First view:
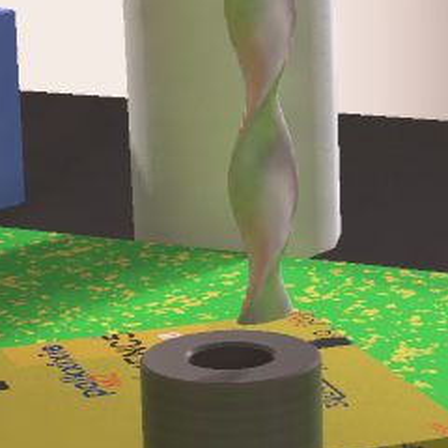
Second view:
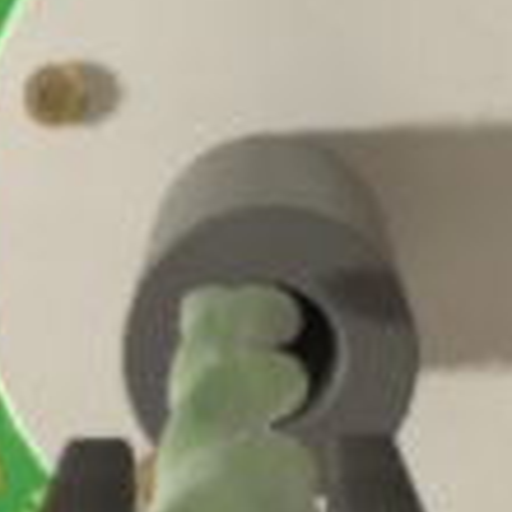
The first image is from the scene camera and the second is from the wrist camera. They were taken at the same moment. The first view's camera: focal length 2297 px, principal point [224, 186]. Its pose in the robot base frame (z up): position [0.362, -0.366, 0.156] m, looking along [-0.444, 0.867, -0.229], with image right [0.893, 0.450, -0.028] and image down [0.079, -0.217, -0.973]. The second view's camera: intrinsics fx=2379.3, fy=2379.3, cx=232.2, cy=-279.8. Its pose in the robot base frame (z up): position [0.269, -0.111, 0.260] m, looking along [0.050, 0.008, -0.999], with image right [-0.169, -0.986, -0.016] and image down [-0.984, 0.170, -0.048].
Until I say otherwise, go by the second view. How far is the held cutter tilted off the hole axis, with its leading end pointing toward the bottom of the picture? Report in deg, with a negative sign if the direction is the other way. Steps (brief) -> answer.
Leading end at [240, 316]
50 mm back along its center line: [236, 476]
If it were straight, that would be at [229, 489]
The difference has a component of 13.2 px toward the top of the picture
At about 17.31 px/mm, that's 13.2 / 17.31 = 0.8 mm
Its rear end leans asin(0.8 / 50) = 1° that way, so its leading end points toward the bottom of the picture
Answer: 1
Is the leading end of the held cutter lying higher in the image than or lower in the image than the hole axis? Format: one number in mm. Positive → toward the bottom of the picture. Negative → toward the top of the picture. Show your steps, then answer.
Leading end at [240, 316], hole at [269, 355]
Gap along the axis ≈ 5.4 mm
Pushed straight in, it lands at [241, 303]
Its miss has a component of 52.6 px toward the top of the picture
Scale that way ≈ 12.36 px/mm
Offset = 52.6 / 12.36 = 4.3 mm
Answer: -4.3
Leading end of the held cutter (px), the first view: [265, 317]
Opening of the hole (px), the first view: [230, 355]
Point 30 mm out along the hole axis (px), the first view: [224, 137]
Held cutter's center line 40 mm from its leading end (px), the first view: [260, 21]
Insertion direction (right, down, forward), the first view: [0.03, 0.97, 0.23]
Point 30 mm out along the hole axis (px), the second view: [269, 451]
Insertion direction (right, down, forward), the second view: [0.02, 0.05, 1.00]
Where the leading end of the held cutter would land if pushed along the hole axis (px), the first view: [266, 355]
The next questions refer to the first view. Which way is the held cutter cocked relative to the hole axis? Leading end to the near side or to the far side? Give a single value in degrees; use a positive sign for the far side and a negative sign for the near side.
1
